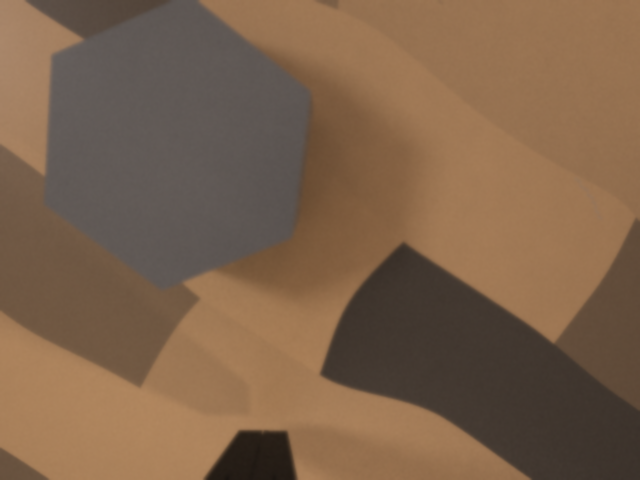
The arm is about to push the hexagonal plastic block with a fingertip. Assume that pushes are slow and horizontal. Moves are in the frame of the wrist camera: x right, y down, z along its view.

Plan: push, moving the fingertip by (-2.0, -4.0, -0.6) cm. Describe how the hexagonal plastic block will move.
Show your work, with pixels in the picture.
The push goes from (263, 446) to (140, 220).
In the picture, it goes mostly up.
The center of mass is at (192, 150). Projected to the push's height, it's at (196, 151).
The push's line passes left of the center of mass.
Pushing up, left of the center of mass, turns it clockwise.
Answer: It slides, and turns clockwise by about 20° (seen from above).
